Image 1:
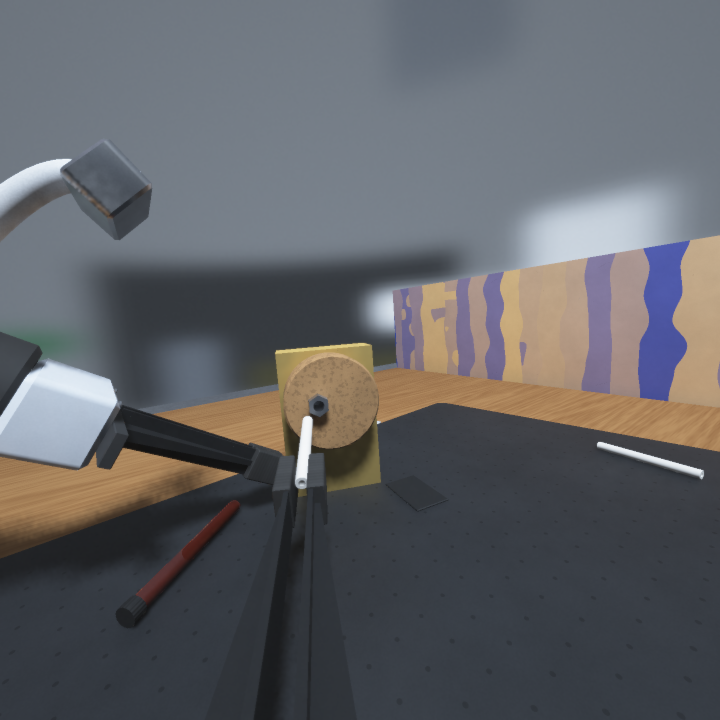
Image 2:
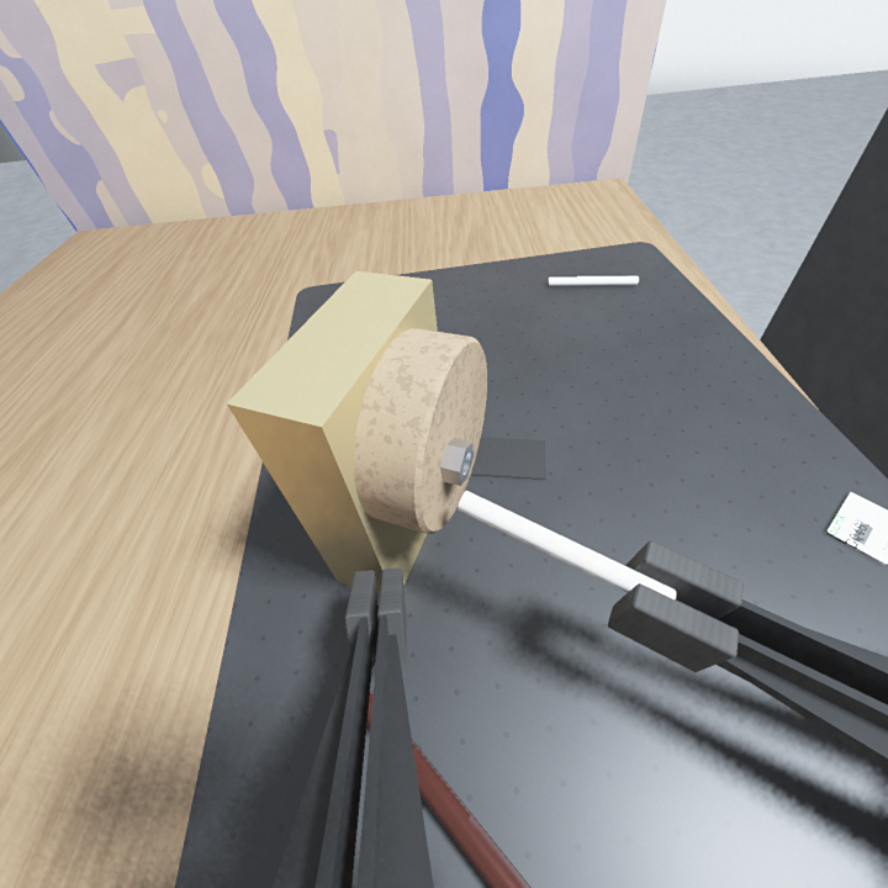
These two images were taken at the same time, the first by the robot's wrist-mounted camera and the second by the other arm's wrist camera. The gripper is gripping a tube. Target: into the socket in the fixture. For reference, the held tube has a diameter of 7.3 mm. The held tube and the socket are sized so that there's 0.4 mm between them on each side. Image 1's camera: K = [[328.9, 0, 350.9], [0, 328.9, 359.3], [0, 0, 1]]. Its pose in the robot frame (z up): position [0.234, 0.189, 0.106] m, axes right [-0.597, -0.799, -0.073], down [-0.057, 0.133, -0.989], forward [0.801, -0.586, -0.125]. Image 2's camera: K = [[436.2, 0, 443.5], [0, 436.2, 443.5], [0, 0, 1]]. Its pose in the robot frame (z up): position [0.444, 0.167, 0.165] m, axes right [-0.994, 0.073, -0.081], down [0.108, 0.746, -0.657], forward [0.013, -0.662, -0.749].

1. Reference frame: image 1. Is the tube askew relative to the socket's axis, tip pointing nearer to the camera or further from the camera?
nearer

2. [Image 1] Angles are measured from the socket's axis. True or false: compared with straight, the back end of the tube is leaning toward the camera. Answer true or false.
false

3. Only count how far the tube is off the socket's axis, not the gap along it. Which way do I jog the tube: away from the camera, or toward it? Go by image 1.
toward

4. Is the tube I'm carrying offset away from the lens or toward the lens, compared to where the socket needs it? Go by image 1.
It's offset away from the lens.

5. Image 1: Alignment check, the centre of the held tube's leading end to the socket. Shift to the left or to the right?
right

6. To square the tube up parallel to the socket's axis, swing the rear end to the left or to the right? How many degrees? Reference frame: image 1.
9° right

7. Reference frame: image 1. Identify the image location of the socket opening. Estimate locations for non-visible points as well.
(318, 406)

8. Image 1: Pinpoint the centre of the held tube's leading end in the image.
(307, 420)

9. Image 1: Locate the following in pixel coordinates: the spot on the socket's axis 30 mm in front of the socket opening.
(323, 417)

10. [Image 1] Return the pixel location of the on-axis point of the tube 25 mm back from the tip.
(306, 437)

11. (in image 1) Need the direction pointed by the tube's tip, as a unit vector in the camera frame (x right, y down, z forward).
[-0.09, -0.26, 0.96]

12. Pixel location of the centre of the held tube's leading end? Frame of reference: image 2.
(462, 500)

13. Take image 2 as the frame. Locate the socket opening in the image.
(466, 463)

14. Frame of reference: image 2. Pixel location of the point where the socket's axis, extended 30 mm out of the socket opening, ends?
(552, 484)

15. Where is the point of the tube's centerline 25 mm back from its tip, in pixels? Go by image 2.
(527, 531)

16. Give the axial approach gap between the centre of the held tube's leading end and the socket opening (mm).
1

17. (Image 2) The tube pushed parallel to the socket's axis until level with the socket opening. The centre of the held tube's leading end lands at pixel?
(459, 499)

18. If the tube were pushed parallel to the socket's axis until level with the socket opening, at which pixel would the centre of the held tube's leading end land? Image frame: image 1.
(307, 420)

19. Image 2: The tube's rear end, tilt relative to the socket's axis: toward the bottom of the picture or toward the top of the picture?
down

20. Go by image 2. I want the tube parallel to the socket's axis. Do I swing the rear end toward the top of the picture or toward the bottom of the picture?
up

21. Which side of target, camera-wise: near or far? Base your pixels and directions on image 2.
Far.

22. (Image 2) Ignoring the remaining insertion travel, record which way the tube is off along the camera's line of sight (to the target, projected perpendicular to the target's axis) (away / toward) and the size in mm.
Away, 3 mm
